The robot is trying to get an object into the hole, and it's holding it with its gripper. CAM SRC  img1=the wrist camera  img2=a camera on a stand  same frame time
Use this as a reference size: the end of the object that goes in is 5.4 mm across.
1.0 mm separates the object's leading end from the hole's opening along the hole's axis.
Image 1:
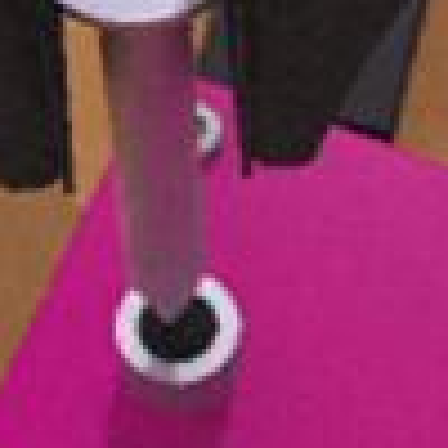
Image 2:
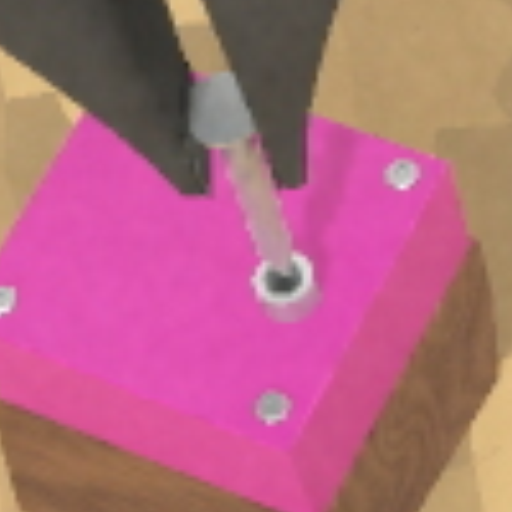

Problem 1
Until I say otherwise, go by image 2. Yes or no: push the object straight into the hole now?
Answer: Yes. It's lined up and straight, so guide it straight in.
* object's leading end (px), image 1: (170, 318)
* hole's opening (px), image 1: (177, 325)
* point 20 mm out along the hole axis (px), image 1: (167, 197)
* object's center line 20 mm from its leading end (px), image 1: (158, 187)
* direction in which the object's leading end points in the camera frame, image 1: [0.03, 0.36, 0.93]
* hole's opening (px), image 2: (283, 277)
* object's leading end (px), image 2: (285, 275)
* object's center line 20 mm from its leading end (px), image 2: (261, 209)
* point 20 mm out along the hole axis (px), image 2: (259, 212)
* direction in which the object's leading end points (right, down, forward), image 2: [0.12, 0.52, 0.84]
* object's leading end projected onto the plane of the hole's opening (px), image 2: (286, 278)
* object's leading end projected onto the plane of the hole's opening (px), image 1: (170, 323)
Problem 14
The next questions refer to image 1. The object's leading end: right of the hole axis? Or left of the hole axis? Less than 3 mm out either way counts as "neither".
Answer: neither
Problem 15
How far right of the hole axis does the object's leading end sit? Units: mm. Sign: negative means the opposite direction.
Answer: 0
